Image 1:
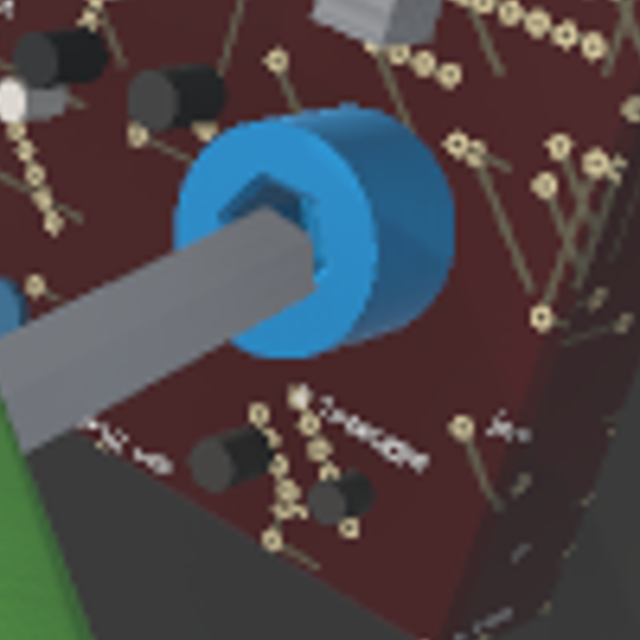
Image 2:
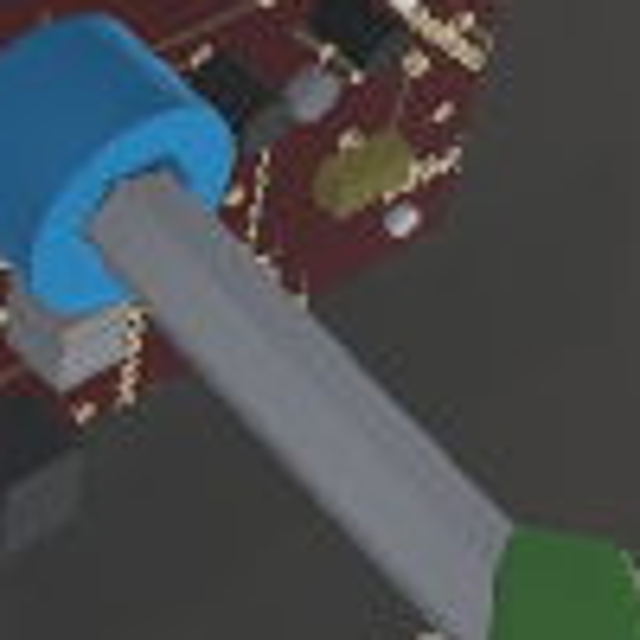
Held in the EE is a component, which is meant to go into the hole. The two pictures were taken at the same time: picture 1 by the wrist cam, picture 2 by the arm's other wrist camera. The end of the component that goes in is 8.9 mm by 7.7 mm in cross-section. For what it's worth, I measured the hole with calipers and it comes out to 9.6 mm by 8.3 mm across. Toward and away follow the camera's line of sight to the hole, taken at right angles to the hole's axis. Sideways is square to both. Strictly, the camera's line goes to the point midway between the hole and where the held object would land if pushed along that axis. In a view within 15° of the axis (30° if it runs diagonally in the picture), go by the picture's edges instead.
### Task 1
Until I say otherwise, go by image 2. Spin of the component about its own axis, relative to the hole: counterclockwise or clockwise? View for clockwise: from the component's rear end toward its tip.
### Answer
Clockwise
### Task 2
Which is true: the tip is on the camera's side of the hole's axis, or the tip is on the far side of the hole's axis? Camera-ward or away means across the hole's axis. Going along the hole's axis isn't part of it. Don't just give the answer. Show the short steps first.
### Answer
Image 2: tip at [130, 212], hole at [134, 212]
Image 1: tip at [274, 259], hole at [272, 240]
Let g be the gap along the axis, d the offset away from image 2's camera, and s the offset downward in image 2
s ≈ 0.2 mm
In image 2 it looks -0.2 mm out along the axis: 0.87 g + 0.5 d = -0.2
In image 1 it looks 1.4 mm across the axis (down is positive): -1.0 d + 0.03 s = 1.4
Solving: g = 0.6 mm, d = -1.4 mm
=> Camera's side
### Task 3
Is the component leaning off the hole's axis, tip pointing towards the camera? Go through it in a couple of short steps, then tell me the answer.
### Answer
If it were straight, the component would be seen about 60° from end-on
It's seen about 52° from end-on
Its rear end leans 60 - 52 = 8° towards the camera, so its tip points away from the camera
=> No
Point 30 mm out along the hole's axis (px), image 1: [28, 299]
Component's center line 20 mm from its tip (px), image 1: [134, 332]
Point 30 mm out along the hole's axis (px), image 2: [403, 472]
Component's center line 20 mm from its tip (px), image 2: [287, 378]
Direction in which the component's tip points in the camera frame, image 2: [-0.62, -0.63, 0.47]
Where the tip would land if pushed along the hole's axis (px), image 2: [125, 207]
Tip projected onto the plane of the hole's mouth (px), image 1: [278, 258]
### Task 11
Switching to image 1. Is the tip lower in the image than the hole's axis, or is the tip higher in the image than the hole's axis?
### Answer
Lower
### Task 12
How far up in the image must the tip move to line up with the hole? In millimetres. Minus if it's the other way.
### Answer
1.4
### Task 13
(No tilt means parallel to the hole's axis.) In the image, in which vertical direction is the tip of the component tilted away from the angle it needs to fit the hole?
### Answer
Up
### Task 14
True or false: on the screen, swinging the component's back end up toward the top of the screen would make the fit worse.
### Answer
False
